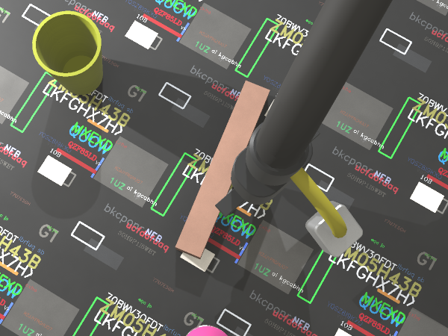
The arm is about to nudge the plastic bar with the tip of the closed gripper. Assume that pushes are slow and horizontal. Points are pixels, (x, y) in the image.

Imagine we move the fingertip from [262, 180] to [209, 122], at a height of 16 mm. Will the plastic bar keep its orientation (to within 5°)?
No.
